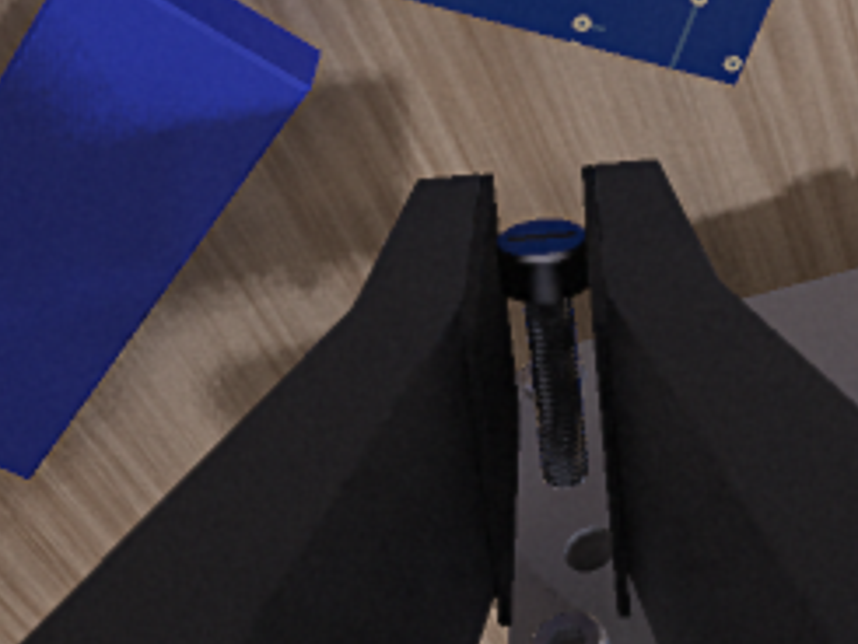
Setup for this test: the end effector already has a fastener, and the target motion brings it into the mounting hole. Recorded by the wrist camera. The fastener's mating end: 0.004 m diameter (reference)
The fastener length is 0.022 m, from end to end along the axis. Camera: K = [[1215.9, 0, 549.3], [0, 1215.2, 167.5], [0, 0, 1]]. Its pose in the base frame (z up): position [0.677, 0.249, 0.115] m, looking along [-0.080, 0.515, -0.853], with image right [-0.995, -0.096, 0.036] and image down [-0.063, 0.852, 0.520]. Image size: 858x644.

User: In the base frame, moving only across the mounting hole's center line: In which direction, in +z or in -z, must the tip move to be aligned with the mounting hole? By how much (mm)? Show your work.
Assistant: Move right ≈ -0.6 mm, along [-0.89, -0.38, -0.25]
Move away from the camera ≈ -1.6 mm, along [0.23, 0.10, -0.97]
z: -0.6 × -0.25 + -1.6 × -0.97 = 1.7 mm
Answer: +z, 1.7 mm
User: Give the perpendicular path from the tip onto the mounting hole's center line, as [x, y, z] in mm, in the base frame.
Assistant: [0.1, 0.1, 1.7]
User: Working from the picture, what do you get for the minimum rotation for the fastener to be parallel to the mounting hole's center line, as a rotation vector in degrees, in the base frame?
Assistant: [-10, -4, 12]
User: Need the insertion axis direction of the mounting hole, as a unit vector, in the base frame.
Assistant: [-0.39, 0.92, 0.00]
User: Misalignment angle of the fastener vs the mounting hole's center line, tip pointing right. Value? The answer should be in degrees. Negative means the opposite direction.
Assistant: -15
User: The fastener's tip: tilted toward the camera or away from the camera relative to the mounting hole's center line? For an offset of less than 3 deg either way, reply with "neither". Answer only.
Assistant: Toward
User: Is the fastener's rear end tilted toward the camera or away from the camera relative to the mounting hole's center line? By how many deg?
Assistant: Away, 7 deg
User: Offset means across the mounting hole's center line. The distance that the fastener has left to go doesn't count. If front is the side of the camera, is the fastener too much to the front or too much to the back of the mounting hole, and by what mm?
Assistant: Too much to the back, 1.6 mm.
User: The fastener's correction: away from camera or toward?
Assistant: Toward the camera.
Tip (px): (565, 475)
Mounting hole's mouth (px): (590, 548)
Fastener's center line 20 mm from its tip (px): (543, 258)
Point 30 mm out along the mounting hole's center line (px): (473, 279)
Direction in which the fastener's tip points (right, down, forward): [0.09, 0.93, 0.36]
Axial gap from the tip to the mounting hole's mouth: 7.3 mm
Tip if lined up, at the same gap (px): (565, 491)
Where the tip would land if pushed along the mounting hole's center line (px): (590, 533)
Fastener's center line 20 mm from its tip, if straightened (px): (487, 293)
